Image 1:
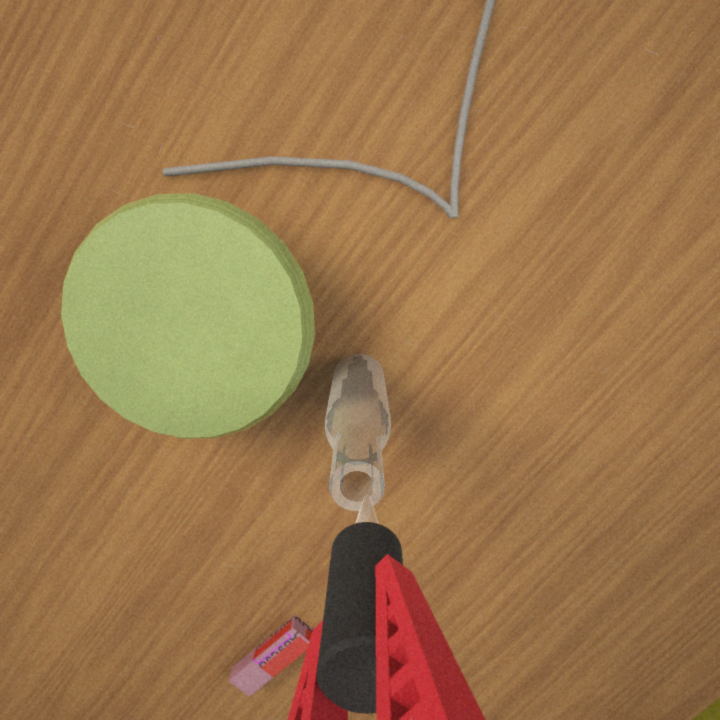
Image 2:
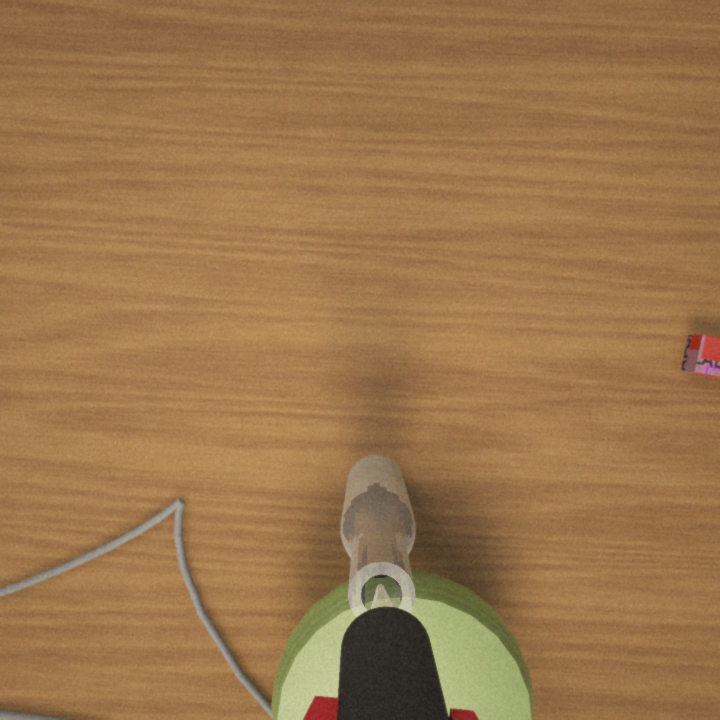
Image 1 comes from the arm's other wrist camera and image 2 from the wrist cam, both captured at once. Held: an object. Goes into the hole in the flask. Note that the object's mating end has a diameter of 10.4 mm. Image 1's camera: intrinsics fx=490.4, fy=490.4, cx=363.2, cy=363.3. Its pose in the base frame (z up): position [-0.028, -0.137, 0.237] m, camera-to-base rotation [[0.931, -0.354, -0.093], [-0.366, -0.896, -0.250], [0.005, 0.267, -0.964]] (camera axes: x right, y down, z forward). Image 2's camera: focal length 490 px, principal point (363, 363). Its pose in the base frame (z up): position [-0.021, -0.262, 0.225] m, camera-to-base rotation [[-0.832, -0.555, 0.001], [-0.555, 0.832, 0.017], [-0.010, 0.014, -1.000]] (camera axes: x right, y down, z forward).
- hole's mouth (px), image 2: (381, 595)
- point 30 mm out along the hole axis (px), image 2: (385, 666)
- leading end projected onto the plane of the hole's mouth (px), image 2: (380, 581)
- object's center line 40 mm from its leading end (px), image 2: (390, 696)
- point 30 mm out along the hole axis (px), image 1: (356, 544)
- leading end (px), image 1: (367, 497)
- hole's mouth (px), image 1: (356, 486)
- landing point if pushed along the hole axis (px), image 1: (367, 491)

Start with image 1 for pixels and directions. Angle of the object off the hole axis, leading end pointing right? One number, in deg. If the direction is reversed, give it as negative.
1.1

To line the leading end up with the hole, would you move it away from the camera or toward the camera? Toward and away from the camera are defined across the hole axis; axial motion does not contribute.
toward
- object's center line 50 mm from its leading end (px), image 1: (365, 621)
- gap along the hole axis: 3.8 mm
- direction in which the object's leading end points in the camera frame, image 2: [-0.01, -0.02, 1.00]

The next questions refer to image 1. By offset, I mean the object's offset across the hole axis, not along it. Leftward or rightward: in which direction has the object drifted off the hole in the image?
Rightward

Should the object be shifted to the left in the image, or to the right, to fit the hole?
It should be shifted to the left.
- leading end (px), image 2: (380, 588)
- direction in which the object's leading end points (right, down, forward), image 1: [0.01, -0.28, 0.96]

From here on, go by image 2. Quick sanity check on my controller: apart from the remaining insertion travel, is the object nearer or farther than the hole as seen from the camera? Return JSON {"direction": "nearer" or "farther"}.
{"direction": "nearer"}
